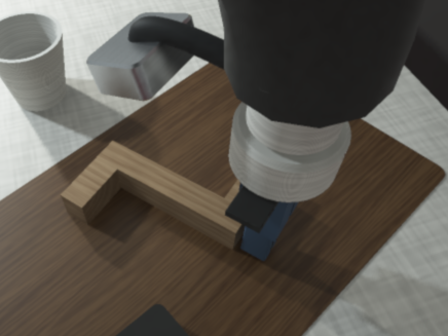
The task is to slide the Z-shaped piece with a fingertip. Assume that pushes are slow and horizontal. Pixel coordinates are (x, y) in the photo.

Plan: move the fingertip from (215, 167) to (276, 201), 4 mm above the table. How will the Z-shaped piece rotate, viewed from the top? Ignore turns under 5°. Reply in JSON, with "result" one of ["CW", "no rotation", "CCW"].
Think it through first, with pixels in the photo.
In the photo, it goes mostly right.
The center of mass is at (169, 192). Projected to the push's height, it's at (170, 198).
The push's line passes above the center of mass.
Pushing right, above the center of mass, turns it clockwise.
Answer: {"result": "CW"}
